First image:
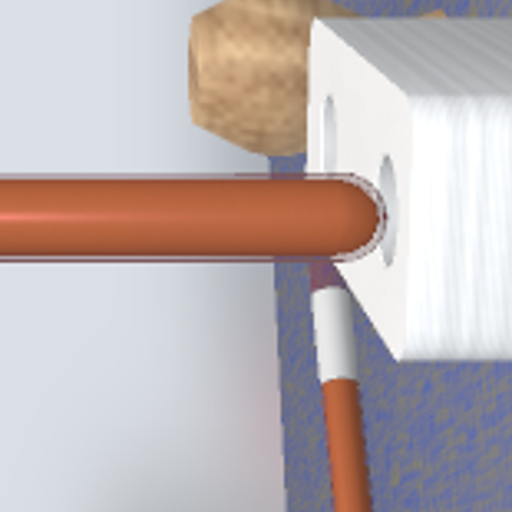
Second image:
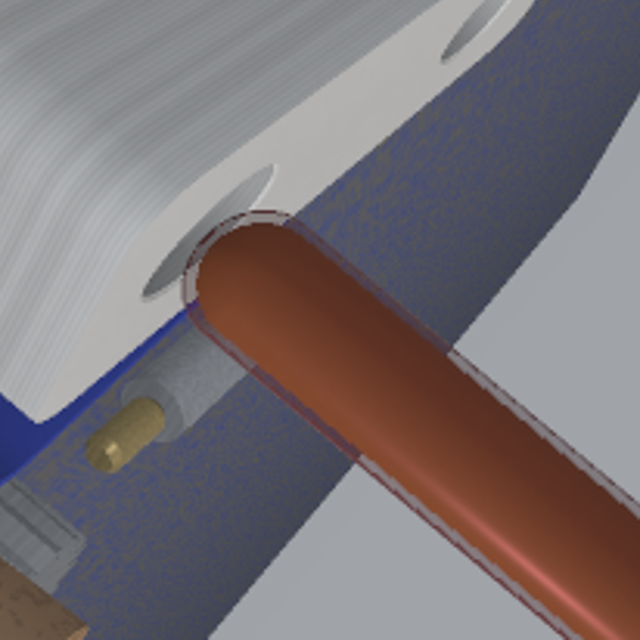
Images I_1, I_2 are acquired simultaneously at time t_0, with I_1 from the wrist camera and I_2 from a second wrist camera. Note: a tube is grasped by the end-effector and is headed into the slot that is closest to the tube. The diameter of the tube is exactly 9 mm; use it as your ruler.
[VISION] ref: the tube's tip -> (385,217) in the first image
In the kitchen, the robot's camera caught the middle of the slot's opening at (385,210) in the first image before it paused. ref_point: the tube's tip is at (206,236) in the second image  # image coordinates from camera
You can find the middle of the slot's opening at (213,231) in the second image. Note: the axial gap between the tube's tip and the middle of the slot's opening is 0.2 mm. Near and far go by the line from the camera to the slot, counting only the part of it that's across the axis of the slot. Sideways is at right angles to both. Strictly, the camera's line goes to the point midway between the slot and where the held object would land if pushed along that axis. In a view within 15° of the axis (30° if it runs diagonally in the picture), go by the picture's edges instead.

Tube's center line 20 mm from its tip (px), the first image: (188,217)
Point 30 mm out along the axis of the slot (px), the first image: (90,210)
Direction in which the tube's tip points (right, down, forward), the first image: [1.00, 0.00, 0.00]
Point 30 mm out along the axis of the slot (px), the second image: (529,496)
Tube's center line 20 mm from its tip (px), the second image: (418,414)
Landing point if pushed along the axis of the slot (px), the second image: (205,235)
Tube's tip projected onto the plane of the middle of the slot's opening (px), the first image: (387,217)
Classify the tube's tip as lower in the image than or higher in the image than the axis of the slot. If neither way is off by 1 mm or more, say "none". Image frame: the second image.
none
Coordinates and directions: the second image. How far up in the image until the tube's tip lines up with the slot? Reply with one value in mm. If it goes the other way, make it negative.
0.5
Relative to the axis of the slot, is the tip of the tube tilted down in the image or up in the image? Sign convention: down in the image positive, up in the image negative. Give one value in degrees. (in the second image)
0
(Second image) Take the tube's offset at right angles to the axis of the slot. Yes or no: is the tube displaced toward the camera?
Yes
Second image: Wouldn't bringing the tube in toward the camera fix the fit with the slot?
No
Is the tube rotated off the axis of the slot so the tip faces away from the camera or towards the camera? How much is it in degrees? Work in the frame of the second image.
0°
